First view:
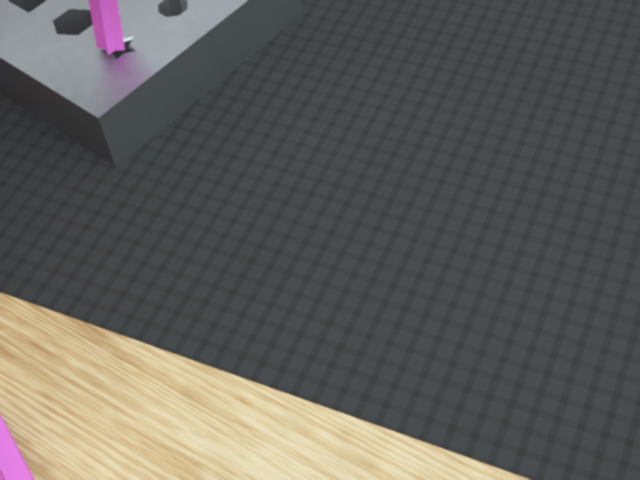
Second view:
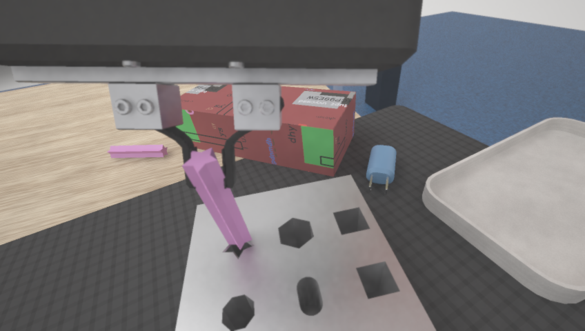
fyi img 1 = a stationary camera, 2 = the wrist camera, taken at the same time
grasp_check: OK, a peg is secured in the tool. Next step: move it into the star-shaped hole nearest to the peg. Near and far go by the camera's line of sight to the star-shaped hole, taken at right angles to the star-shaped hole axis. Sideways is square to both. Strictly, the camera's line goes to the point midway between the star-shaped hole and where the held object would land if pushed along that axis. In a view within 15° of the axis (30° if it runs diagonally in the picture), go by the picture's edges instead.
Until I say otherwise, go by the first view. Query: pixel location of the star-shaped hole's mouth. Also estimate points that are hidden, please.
(119, 47)
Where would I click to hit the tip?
(112, 46)
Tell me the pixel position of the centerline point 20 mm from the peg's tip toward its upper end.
(106, 11)
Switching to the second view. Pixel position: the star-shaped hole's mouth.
(238, 244)
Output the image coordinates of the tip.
(240, 238)
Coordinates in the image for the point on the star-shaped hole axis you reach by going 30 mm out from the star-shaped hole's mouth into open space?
(224, 209)
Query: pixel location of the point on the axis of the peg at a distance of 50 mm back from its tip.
(212, 183)
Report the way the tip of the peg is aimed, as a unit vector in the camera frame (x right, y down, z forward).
[0.08, 0.69, 0.72]
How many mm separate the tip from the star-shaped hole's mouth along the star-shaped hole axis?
2 mm
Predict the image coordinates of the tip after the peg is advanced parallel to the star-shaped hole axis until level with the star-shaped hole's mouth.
(241, 240)
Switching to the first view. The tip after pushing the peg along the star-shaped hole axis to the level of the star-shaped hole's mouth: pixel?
(112, 48)
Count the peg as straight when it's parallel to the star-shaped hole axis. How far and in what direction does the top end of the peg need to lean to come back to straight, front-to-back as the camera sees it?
3.3° toward the camera
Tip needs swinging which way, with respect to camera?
Away from the camera.
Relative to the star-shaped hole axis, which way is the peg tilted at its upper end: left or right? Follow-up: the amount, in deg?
Right, 6.7°
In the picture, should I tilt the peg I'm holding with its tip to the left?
No
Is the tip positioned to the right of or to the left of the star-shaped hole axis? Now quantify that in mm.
Left, 3 mm
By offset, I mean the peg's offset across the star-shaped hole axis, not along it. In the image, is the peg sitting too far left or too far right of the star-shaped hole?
Left
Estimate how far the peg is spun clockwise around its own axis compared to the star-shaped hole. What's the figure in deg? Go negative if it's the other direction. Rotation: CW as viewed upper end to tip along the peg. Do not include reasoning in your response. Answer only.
2.0
